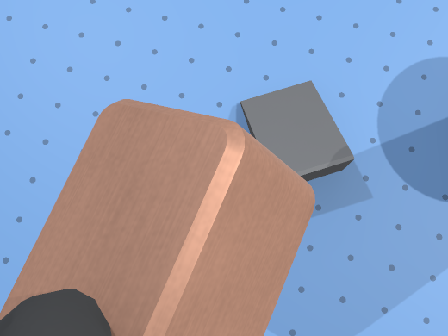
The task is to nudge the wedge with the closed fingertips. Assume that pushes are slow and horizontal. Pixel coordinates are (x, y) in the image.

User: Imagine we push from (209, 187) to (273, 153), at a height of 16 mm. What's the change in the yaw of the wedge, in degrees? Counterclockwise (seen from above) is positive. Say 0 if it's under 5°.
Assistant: 0
